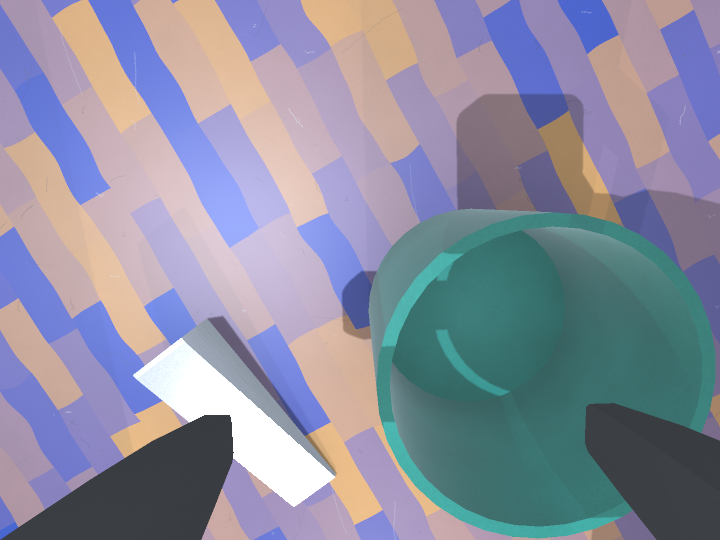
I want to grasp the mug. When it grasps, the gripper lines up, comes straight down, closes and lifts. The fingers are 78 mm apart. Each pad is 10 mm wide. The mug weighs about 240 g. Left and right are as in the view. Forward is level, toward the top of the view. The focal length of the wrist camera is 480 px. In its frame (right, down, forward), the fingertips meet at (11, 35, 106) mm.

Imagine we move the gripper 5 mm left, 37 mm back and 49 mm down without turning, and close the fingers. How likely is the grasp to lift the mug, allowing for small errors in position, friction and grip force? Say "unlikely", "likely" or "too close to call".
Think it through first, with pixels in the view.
Open fingertips: (259, 471) and (494, 464)
Their height above the table: 56 mm
Way in: a finger hits the mug at (525, 523).
Answer: unlikely

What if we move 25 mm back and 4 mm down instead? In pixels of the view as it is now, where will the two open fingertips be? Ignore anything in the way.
(240, 527) and (571, 518)

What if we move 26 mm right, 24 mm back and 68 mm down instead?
(352, 408) and (563, 401)

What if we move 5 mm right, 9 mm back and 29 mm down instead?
(277, 414) and (551, 406)

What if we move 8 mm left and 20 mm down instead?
(221, 398) and (517, 389)

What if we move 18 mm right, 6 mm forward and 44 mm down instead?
(327, 347) and (578, 340)
